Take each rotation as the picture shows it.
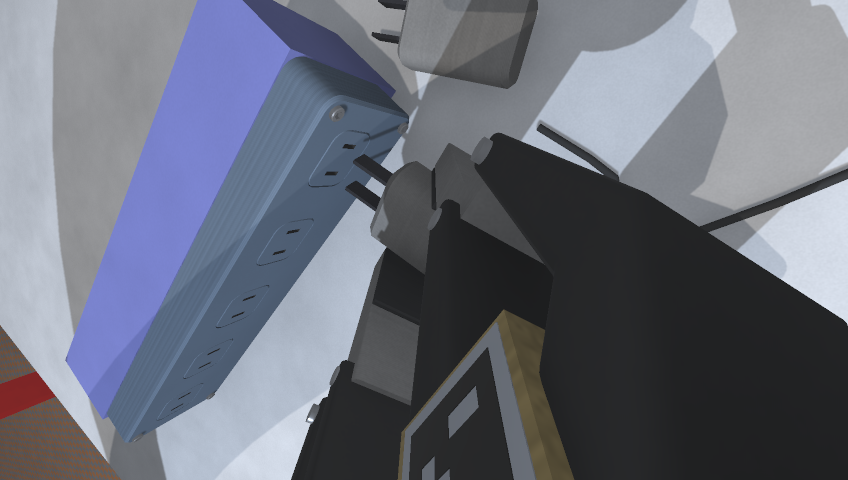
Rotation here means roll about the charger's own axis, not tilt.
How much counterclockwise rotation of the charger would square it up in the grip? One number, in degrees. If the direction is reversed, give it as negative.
-20

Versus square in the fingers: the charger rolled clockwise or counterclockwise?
counterclockwise
